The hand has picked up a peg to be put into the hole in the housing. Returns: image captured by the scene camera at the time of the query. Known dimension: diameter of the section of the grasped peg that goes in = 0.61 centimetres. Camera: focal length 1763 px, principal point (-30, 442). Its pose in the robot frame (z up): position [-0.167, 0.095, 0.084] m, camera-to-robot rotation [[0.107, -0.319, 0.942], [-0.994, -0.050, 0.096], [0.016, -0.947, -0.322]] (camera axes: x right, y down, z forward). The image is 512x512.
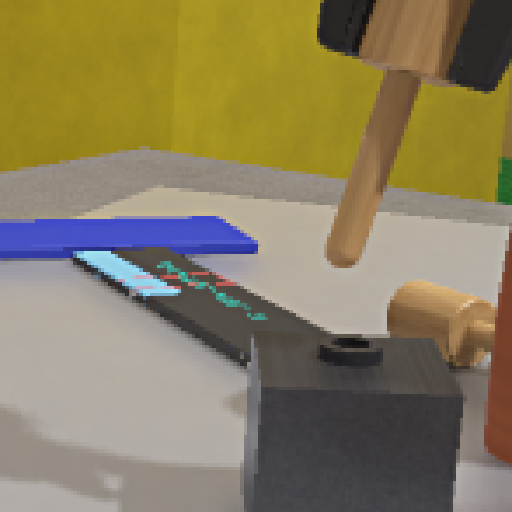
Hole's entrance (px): (351, 343)
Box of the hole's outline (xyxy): [331, 338, 372, 348]
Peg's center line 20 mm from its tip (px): (378, 150)
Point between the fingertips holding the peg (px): (402, 69)
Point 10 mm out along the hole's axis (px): (356, 287)
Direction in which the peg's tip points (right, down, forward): [-0.29, 0.94, 0.20]
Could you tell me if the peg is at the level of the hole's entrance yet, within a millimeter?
No
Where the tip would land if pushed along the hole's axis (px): (330, 355)
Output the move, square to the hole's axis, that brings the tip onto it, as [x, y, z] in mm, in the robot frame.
[8.3, -4.3, 0.0]
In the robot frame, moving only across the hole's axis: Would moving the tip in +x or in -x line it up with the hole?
+x
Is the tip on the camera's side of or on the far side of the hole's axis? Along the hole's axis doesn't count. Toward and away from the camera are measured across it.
Camera's side
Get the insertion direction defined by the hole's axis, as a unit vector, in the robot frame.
[0.00, 0.00, -1.00]
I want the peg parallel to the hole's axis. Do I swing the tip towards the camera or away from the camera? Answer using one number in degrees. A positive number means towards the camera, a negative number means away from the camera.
-10
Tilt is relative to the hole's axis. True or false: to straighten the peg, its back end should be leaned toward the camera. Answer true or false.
true
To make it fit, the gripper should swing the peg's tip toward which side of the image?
Right
